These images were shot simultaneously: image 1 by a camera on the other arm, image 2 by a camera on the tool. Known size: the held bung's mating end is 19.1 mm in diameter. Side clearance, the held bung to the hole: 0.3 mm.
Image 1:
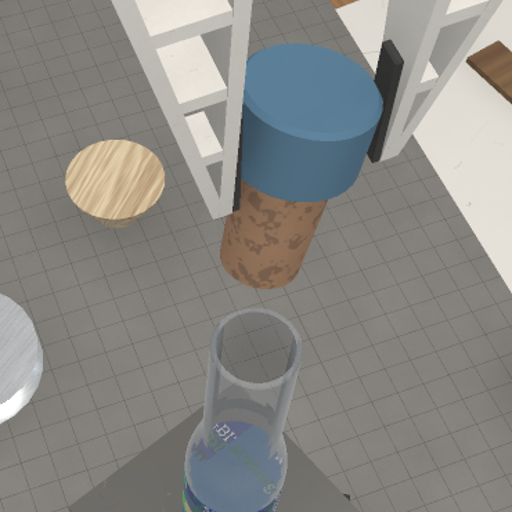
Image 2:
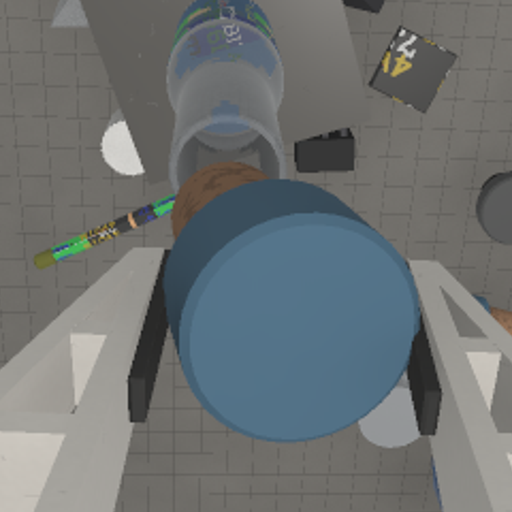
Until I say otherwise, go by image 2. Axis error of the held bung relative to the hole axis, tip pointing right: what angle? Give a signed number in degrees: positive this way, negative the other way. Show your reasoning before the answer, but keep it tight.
Tip at [227, 217]
30 mm back along its center line: [271, 284]
If it were straight, that would be at [230, 308]
The difference has a component of 42.4 px right
At about 8.14 px/mm, that's 42.4 / 8.14 = 5.2 mm
Its back end leans asin(5.2 / 30) = 10° that way, so its tip points left
So: -10
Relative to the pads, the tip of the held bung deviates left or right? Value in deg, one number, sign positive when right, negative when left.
-14
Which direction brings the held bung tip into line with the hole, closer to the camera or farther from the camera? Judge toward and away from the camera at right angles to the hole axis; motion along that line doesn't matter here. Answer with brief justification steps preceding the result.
Image 2: tip at [227, 217], hole at [228, 172]
Image 1: tip at [259, 258], hole at [256, 346]
Let g be the gap along the axis, d the offset away from image 2's camera, and s the offset to the right in image 2
s ≈ -0.3 mm
In image 2 it looks 6.9 mm out along the axis: 0.33 g + 0.95 d = 6.9
In image 1 it looks 18.9 mm out along the axis: 0.48 g - 0.72 d + 0.49 s = 18.9
Solving: g = 33.3 mm, d = -4.3 mm
So: farther
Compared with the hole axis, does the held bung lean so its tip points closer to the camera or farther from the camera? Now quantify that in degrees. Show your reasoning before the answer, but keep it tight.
Tip at [227, 217]
30 mm back along its center line: [271, 284]
If it were straight, that would be at [230, 308]
The difference has a component of 20.1 px closer to the camera
At about 7.24 px/mm, that's 20.1 / 7.24 = 2.8 mm
Its back end leans asin(2.8 / 30) = 5° that way, so its tip points farther from the camera
So: 5 degrees farther
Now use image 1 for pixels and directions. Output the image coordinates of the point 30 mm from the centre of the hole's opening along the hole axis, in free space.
[268, 280]
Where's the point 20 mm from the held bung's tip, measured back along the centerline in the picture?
[280, 190]
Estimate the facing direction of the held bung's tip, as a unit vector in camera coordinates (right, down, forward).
[-0.13, 0.60, 0.79]
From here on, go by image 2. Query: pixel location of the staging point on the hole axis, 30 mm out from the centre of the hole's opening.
[229, 234]
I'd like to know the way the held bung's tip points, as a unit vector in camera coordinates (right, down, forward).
[-0.24, -0.32, 0.92]
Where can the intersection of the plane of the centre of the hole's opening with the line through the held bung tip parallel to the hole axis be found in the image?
[226, 151]
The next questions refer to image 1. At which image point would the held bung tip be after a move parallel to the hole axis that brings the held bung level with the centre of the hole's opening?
[248, 333]
